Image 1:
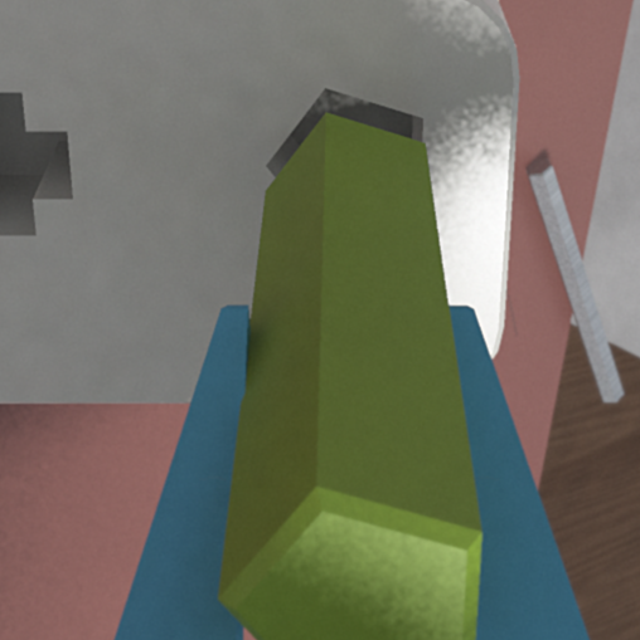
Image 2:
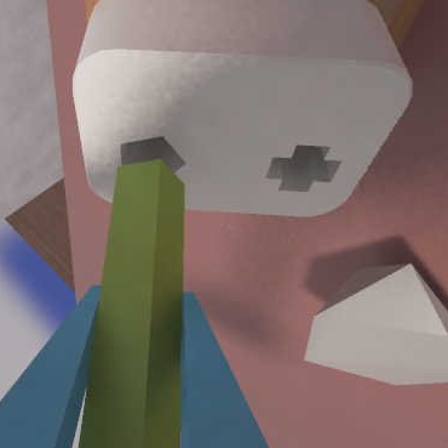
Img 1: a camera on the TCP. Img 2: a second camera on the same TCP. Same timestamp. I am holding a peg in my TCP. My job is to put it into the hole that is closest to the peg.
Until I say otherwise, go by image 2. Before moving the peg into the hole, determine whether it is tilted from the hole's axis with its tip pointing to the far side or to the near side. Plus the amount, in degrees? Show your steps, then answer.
If it were straight, the peg would be seen about 49° from end-on
It's seen about 49° from end-on
Its back end leans 49 - 49 = 0°
Answer: 0 deg

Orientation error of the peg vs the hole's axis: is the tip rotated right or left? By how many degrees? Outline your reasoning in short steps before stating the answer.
Tip at (148, 179)
50 mm back along its center line: (133, 362)
If it were straight, that would be at (131, 361)
The difference has a component of 2.5 px right
At about 4.8 px/mm, that's 2.5 / 4.8 = 0.5 mm
Its back end leans asin(0.5 / 50) = 1° that way, so its tip points left
Answer: 1 deg left

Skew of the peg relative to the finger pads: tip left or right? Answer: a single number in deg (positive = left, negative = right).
1
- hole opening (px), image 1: (352, 165)
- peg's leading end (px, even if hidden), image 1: (353, 187)
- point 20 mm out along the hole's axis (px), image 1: (355, 237)
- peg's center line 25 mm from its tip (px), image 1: (355, 285)
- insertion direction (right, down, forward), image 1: [0.00, -0.45, 0.89]
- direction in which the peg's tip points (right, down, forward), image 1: [0.01, -0.44, 0.90]
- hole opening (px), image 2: (150, 161)
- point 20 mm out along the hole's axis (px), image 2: (144, 217)
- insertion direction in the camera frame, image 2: [0.08, -0.81, 0.58]
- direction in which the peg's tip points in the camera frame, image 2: [0.07, -0.82, 0.57]
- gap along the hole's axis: 6.9 mm
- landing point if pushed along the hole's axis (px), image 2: (150, 161)
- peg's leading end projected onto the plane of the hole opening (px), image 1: (352, 164)

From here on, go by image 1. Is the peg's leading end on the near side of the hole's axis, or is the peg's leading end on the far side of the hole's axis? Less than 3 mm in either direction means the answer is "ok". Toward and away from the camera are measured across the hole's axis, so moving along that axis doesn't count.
ok

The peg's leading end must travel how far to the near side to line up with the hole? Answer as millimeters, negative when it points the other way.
-0.1
